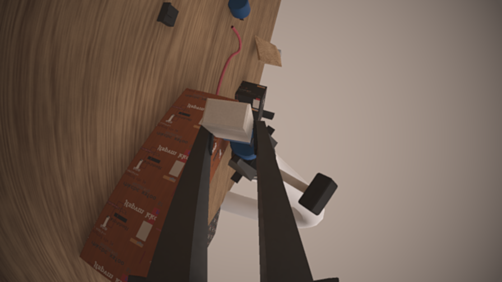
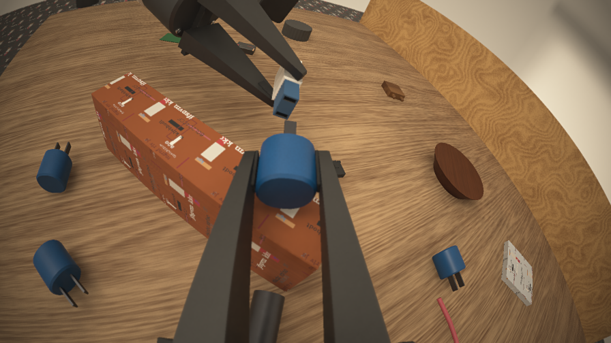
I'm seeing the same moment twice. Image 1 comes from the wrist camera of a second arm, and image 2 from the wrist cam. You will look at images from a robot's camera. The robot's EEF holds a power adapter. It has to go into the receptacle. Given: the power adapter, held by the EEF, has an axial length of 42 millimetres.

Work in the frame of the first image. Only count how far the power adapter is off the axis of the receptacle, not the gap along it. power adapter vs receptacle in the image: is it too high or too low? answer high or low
high

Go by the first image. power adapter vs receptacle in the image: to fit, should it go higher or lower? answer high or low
low

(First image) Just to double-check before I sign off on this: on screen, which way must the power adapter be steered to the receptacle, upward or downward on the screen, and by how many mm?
Downward, 1.6 mm

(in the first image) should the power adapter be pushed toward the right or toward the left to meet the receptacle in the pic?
toward the left
